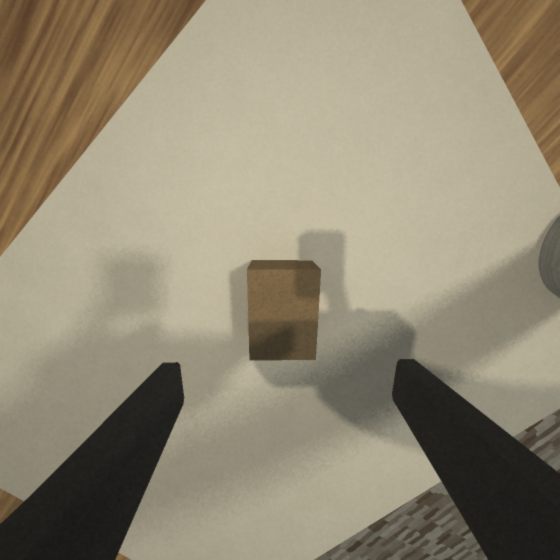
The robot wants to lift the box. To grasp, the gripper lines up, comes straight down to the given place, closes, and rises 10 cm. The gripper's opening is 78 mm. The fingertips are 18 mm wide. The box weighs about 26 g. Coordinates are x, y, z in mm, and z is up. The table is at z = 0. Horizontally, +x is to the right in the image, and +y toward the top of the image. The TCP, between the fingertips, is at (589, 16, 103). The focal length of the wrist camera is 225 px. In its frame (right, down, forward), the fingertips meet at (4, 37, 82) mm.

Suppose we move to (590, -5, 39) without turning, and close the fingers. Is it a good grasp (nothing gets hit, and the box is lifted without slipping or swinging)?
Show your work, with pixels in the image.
Open fingertips: (225, 339) and (342, 338)
Their height above the table: 39 mm
Way in: clear.
Between the pads: nothing. They close 5 mm short of it.
Answer: No

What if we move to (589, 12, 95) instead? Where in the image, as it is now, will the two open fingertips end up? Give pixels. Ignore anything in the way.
(191, 375) and (382, 372)

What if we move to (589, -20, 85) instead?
(205, 419) and (365, 415)

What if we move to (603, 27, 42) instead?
(242, 296) and (368, 295)

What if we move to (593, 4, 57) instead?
(223, 342) and (357, 340)

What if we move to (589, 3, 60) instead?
(214, 347) and (352, 346)

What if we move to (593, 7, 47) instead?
(227, 330) and (353, 328)

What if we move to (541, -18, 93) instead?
(88, 432) and (267, 428)
